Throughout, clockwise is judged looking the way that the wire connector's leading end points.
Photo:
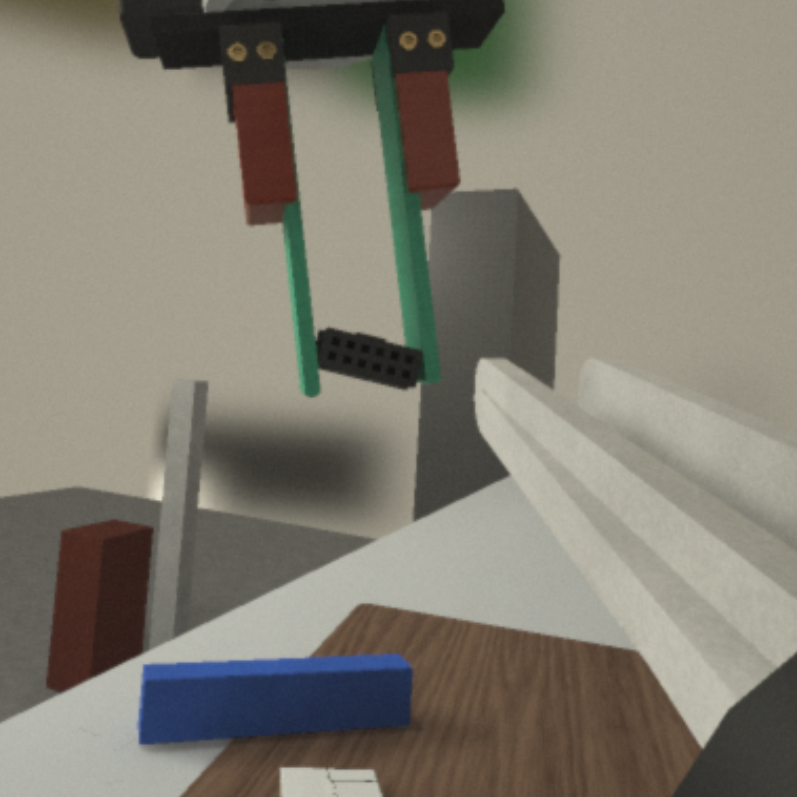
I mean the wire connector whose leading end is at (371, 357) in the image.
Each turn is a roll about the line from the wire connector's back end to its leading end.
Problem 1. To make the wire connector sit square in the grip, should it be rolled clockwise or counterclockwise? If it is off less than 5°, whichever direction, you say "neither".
clockwise
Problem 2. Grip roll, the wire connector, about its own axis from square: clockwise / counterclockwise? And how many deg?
counterclockwise, 20°
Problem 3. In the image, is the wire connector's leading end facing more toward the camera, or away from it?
toward
